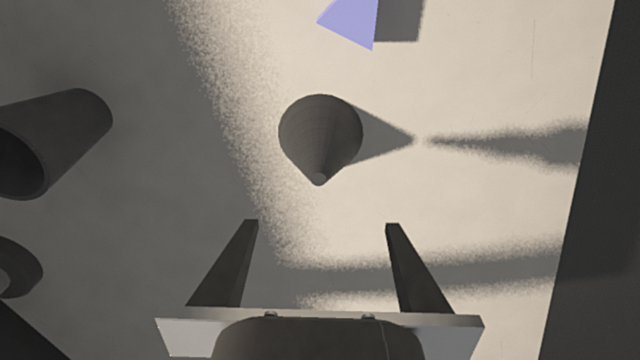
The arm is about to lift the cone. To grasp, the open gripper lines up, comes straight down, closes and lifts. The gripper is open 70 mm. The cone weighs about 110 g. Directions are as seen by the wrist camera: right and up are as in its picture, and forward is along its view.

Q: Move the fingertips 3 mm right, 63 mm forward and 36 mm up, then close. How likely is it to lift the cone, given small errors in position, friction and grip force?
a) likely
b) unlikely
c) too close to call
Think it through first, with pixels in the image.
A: Open fingertips: [278, 163] and [371, 165]
Their height above the table: 50 mm
Way in: clear.
The fingers overlap it by 23 mm from their tips.
Width at the pads: 30 mm
Once gripped, the pads press on it about 25° from head-on.
Weight: about 110 g
Center of mass: [320, 146], 1 mm horizontally from the middle of where it's gripped
The pads can hold that.
Answer: a
